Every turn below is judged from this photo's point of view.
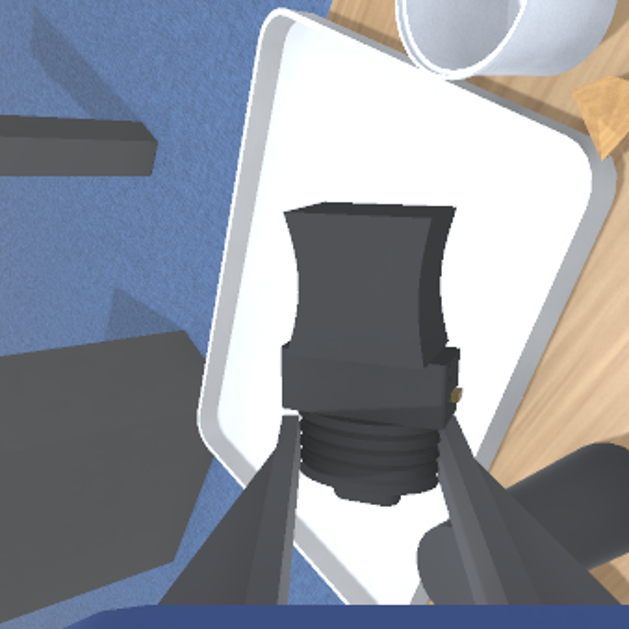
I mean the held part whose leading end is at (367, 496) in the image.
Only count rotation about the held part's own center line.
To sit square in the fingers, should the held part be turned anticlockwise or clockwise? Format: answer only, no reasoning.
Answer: anticlockwise
